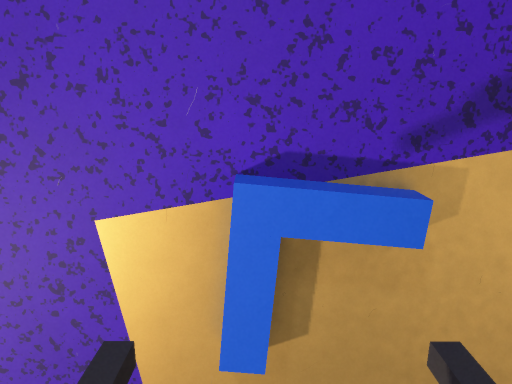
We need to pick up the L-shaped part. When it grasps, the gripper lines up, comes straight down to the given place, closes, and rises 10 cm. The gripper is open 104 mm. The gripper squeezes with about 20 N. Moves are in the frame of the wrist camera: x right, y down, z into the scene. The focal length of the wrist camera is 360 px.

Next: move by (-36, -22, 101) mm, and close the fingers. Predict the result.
It's held firmly, and lifts cleanly.

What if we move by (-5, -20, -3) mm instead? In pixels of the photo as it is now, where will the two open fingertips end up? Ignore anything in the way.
(117, 300) and (416, 300)
